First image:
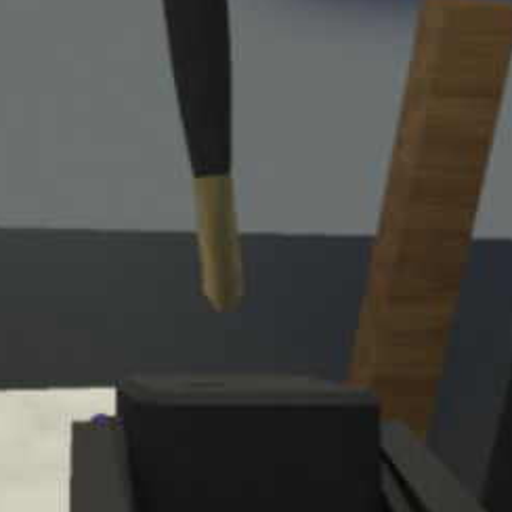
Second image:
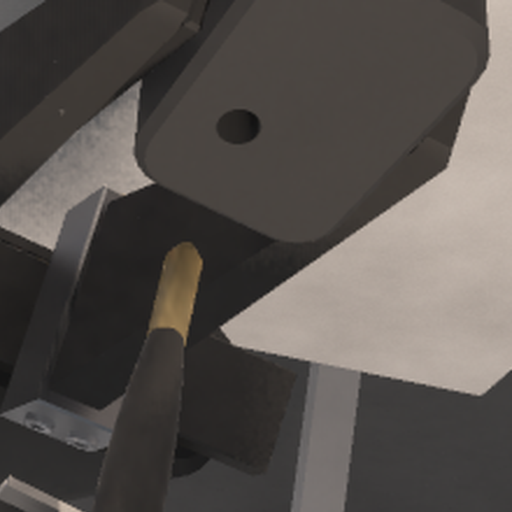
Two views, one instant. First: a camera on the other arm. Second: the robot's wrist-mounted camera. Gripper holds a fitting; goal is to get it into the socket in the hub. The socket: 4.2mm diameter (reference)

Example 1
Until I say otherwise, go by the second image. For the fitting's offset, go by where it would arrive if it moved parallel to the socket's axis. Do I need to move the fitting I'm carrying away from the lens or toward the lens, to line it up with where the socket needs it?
I need to move it toward the lens.
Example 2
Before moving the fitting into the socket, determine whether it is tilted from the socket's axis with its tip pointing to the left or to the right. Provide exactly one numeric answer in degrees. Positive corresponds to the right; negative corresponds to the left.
6
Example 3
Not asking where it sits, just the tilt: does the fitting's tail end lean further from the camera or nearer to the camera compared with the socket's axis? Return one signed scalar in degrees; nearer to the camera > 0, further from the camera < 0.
1
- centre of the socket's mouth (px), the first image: [202, 384]
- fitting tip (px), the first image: [225, 309]
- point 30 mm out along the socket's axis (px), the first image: [200, 101]
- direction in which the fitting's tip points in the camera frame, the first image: [0.10, 1.00, 0.00]
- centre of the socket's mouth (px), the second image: [238, 127]
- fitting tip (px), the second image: [186, 248]
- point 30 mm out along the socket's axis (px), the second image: [227, 355]
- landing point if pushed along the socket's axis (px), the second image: [190, 194]
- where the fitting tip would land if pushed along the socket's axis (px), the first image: [226, 391]
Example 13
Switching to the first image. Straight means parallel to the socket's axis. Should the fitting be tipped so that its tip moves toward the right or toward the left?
Its tip should move toward the left.
